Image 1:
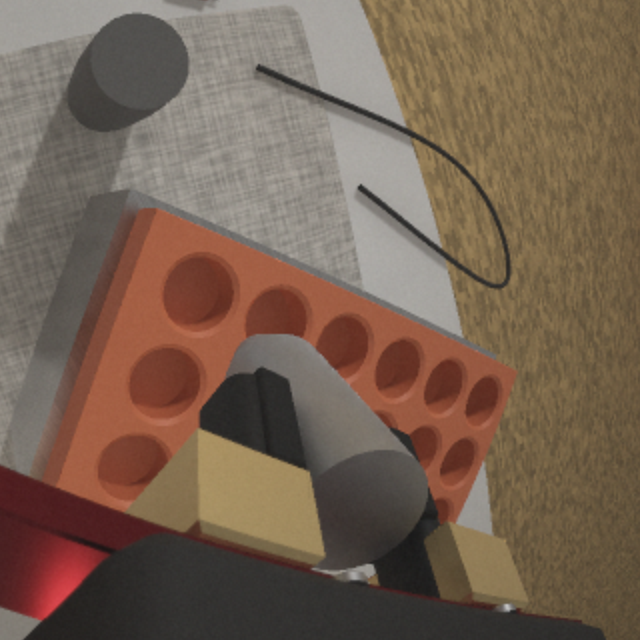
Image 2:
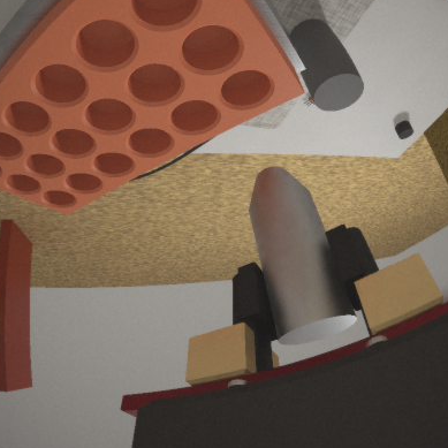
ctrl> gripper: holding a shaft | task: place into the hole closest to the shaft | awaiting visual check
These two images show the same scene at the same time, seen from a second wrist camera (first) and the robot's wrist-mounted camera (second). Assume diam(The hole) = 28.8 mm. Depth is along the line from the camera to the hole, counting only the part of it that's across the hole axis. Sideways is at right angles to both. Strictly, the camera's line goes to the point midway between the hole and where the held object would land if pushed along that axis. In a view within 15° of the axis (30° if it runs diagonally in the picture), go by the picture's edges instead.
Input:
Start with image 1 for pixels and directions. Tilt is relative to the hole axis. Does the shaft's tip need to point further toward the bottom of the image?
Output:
Yes
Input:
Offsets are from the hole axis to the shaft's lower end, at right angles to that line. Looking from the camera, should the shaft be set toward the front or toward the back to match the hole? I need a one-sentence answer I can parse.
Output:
It should be set toward the back.
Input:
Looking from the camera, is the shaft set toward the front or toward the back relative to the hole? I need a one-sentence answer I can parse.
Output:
It is set toward the front.
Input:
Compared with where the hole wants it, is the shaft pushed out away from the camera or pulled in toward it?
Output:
Pulled in
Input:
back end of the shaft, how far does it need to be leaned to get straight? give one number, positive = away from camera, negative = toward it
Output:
+7°
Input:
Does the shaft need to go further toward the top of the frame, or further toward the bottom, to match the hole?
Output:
Further toward the top
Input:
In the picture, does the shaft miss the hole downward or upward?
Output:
It misses downward in the picture.
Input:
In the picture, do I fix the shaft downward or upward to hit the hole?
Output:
Fix it upward in the picture.
